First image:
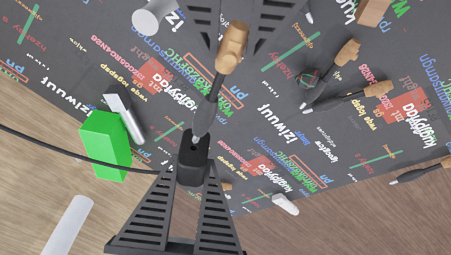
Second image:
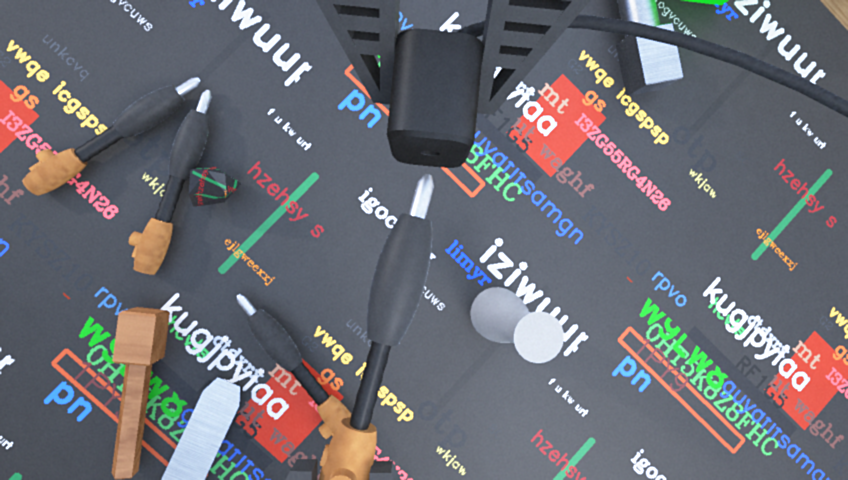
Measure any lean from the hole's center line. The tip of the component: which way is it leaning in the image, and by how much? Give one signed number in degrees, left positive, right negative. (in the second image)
-10°
